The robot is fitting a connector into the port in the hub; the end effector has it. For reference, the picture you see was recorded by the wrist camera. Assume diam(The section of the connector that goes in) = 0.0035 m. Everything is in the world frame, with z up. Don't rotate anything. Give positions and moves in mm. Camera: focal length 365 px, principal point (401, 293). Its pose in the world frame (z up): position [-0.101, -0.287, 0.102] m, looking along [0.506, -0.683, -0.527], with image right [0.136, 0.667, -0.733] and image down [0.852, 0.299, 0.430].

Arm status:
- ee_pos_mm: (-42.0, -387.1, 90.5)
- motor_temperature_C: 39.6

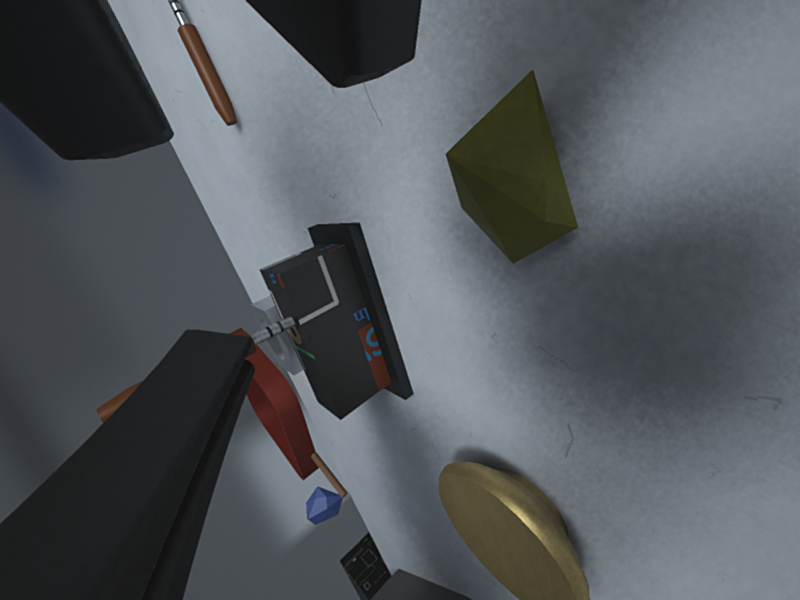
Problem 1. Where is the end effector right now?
(-42.0, -387.1, 90.5)
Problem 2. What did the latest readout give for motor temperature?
39.6 C
